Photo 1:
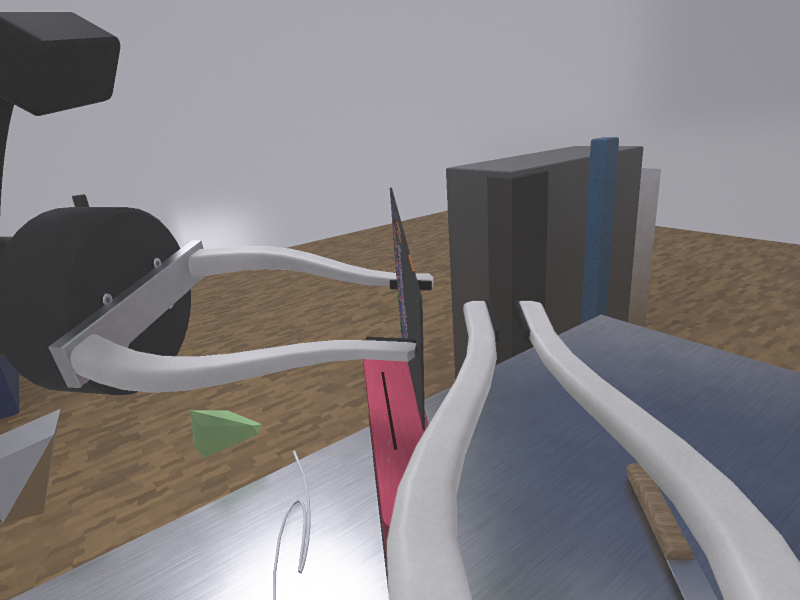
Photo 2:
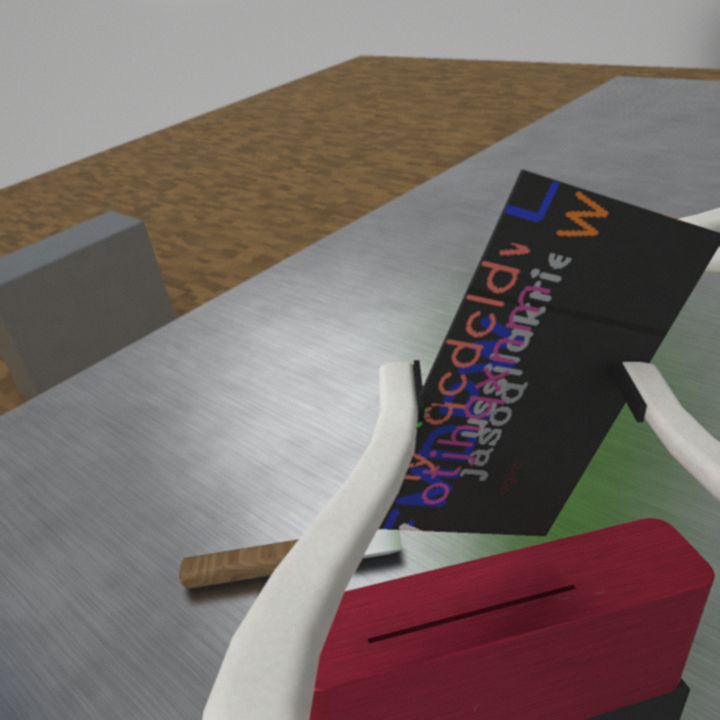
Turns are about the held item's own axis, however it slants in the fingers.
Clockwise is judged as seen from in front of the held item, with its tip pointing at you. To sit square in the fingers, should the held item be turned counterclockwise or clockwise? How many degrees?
Counterclockwise, 19.6°
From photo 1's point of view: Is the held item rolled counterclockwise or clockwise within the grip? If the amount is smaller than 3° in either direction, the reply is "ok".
Counterclockwise
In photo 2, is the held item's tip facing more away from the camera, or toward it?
Away
